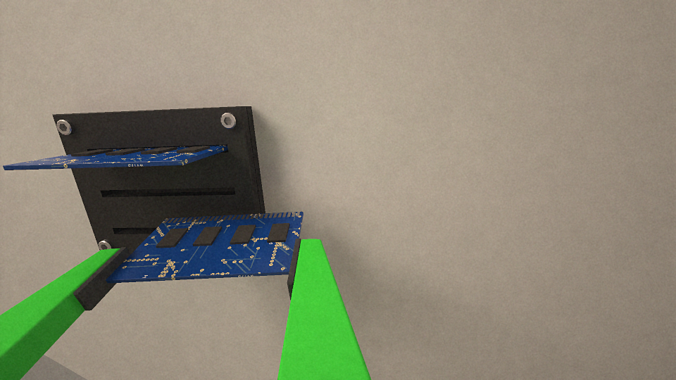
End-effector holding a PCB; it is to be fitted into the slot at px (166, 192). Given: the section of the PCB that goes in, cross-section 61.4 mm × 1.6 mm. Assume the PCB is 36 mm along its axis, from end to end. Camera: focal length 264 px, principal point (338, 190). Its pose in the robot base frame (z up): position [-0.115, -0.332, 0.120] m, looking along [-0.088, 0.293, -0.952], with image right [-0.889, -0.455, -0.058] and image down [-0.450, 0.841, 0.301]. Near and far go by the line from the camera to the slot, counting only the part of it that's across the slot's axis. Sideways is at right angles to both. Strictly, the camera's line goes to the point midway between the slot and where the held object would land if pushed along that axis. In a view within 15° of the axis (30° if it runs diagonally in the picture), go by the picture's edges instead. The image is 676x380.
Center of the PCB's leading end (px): (235, 216)
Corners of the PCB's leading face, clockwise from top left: (168, 218), (300, 211), (301, 214), (169, 220)
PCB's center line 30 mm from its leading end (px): (206, 264)
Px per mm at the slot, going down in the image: 2.3
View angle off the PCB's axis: 39 degrees
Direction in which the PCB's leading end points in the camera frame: [-0.02, -0.47, 0.88]
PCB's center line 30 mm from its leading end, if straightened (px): (197, 251)
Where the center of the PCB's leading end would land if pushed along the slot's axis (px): (237, 214)

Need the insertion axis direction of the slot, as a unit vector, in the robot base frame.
[0.00, 0.00, -1.00]

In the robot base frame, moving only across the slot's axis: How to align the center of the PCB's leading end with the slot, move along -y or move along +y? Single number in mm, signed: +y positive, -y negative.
5.5

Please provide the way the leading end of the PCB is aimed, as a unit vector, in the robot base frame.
[0.15, -0.13, -0.98]

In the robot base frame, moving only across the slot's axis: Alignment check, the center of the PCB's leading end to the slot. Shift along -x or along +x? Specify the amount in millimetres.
+x, 32.3 mm

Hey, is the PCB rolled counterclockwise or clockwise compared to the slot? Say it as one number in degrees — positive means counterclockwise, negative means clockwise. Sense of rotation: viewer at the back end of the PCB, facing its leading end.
0

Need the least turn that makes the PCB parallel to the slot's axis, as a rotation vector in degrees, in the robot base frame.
[7, 9, 0]

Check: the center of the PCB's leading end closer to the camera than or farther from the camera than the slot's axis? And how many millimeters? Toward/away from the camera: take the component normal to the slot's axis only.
Closer, 21.4 mm

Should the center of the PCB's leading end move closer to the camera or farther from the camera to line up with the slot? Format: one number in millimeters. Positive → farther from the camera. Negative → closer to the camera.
21.4
